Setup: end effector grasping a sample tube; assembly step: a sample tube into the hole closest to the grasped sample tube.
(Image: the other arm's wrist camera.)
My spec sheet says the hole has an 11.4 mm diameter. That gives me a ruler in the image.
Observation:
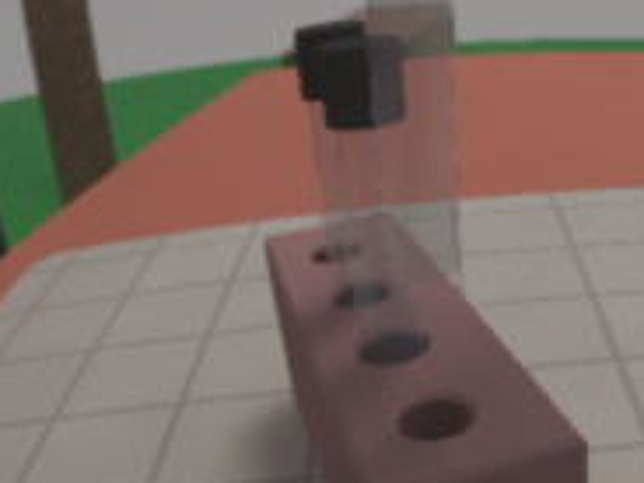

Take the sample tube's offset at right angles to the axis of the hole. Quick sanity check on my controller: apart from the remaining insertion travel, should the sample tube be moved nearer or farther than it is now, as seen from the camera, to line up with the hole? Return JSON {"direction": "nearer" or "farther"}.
{"direction": "nearer"}

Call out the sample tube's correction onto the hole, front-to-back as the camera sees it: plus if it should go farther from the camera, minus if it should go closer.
-1 mm

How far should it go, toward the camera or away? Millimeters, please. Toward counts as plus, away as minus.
+1 mm

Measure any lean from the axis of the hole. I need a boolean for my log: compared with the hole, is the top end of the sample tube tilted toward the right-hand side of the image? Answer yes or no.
yes

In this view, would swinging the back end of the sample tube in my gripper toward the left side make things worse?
No
